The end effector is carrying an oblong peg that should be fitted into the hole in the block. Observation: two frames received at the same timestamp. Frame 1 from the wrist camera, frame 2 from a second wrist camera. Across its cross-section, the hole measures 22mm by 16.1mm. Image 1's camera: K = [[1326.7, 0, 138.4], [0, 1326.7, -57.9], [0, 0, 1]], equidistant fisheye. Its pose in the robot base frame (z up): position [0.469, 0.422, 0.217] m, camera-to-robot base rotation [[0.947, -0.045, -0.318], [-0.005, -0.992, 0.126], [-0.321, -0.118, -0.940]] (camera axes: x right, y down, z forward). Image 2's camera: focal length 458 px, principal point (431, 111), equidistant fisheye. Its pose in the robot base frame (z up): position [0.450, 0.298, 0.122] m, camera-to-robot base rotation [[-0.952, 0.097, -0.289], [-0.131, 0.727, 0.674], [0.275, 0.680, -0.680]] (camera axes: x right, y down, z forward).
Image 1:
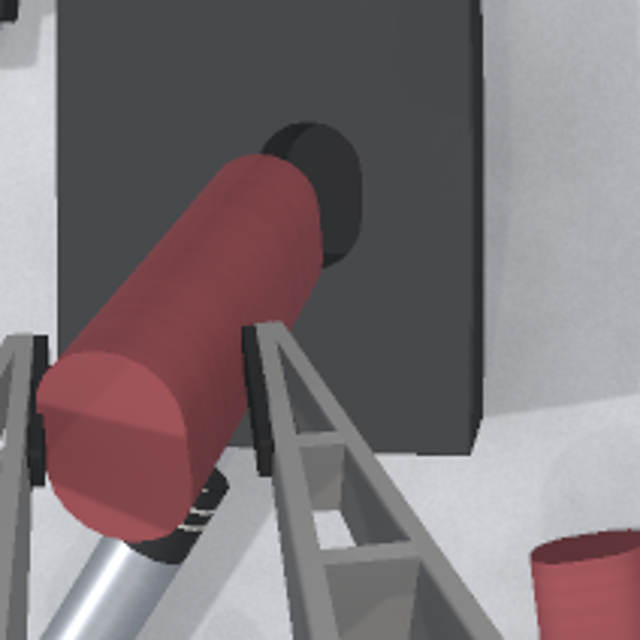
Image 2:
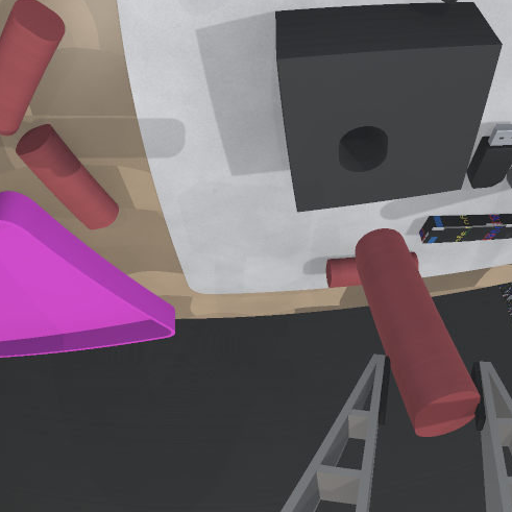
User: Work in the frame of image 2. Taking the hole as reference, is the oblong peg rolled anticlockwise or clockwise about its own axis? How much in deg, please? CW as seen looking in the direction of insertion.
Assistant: 1 deg anticlockwise

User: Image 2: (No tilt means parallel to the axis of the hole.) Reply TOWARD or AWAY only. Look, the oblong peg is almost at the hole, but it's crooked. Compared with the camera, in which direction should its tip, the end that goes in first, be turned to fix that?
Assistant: TOWARD

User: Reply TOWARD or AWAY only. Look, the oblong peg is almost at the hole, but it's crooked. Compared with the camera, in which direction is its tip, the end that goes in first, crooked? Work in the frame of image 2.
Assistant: AWAY

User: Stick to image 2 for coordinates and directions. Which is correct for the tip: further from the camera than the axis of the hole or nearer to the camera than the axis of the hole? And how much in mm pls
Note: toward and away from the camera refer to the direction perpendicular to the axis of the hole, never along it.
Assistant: 2 mm nearer

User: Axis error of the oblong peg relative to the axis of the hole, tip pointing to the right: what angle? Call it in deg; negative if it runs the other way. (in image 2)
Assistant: -5
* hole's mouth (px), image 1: (307, 196)
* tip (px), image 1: (265, 231)
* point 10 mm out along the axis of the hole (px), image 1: (293, 201)
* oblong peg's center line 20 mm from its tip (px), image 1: (215, 304)
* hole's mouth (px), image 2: (363, 150)
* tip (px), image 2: (380, 255)
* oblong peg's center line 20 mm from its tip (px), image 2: (402, 310)
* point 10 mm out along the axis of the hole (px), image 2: (369, 174)
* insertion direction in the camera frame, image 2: [-0.28, -0.68, 0.68]
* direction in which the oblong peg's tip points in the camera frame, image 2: [-0.34, -0.43, 0.84]
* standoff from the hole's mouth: 39 mm
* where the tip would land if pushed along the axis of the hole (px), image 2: (354, 148)
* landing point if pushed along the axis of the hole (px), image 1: (326, 206)

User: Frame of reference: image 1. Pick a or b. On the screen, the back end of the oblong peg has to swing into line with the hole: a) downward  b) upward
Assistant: b
